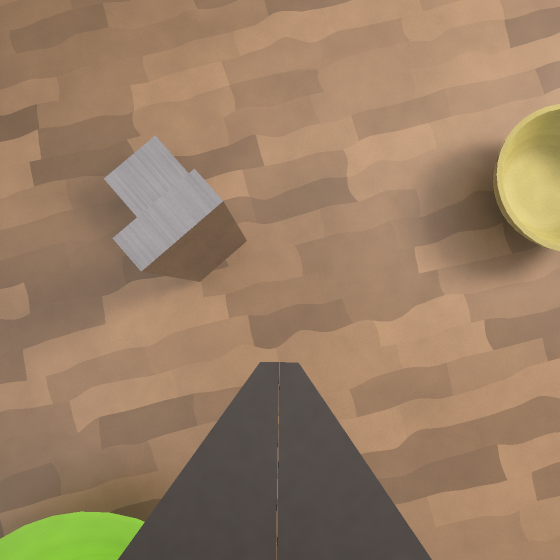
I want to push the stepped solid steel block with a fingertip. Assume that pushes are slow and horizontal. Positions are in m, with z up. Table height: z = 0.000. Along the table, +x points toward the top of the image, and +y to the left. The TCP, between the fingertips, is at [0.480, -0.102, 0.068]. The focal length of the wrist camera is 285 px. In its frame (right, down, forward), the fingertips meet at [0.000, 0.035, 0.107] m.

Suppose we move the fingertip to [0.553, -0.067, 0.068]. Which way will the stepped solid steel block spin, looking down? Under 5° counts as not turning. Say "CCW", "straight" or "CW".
CCW

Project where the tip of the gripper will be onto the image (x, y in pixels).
[190, 182]

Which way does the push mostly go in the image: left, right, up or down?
up

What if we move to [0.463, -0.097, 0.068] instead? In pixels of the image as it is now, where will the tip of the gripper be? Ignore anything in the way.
[266, 420]

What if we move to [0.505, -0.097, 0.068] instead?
[265, 307]

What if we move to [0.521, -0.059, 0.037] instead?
[193, 272]

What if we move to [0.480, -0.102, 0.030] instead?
[279, 352]

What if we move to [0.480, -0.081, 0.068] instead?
[224, 373]
